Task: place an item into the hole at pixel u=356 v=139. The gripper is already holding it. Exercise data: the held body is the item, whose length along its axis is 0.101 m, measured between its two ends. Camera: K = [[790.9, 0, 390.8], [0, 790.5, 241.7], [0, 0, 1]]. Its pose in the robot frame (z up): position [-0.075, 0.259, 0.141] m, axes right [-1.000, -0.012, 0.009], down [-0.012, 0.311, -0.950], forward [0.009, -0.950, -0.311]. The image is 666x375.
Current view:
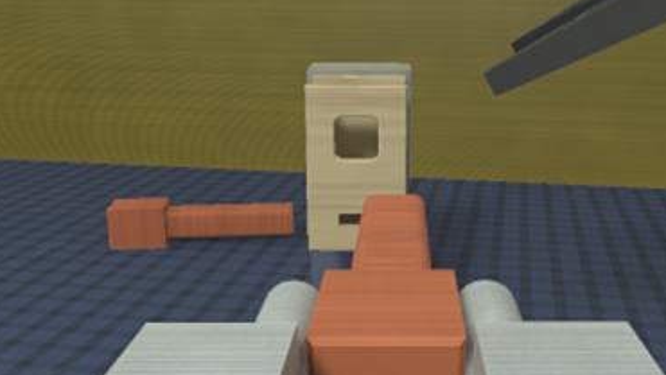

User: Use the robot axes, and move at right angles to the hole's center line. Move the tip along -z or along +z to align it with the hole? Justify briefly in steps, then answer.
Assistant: Move right ≈ -13.1 mm, along [-1.00, -0.02, 0.01]
Move down in the image ≈ -6.6 mm, along [-0.01, 0.00, -1.00]
z: -13.1 × 0.01 + -6.6 × -1.0 = 6.5 mm
Answer: +z

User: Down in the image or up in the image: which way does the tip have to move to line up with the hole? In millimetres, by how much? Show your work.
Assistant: Tip at [394, 223], hole at [356, 139]
Gap along the axis ≈ 85.6 mm
Pushed straight in, it lands at [392, 156]
Its miss has a component of 17.7 px down in the image
Scale that way ≈ 2.68 px/mm
Offset = 17.7 / 2.68 = 6.6 mm
Answer: up, 6.6 mm

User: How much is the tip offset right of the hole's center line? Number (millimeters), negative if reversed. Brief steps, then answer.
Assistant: Tip at [394, 223], hole at [356, 139]
Gap along the axis ≈ 85.6 mm
Pushed straight in, it lands at [392, 156]
Its miss has a component of 35.5 px right
Scale that way ≈ 2.72 px/mm
Offset = 35.5 / 2.72 = 13.1 mm
Answer: 13.1

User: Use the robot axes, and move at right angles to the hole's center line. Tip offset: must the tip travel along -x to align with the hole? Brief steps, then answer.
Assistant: Move right ≈ -13.1 mm, along [-1.00, -0.02, 0.01]
Move down in the image ≈ -6.6 mm, along [-0.01, 0.00, -1.00]
x: -13.1 × -1.0 + -6.6 × -0.01 = 13.2 mm
Answer: no

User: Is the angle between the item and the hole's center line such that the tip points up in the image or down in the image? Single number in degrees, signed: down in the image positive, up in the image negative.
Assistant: 1

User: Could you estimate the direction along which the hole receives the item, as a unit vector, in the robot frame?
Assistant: [0.02, -1.00, 0.00]

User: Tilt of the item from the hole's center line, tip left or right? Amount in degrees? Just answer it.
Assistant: right, 1 degree

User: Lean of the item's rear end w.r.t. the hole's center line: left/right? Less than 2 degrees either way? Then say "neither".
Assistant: neither

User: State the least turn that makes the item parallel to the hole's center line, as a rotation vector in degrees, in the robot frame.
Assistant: [-1, 0, 1]

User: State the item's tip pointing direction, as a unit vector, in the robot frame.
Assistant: [0.00, -1.00, -0.02]
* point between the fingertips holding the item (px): [390, 324]
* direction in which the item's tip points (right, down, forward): [0.01, -0.29, 0.96]
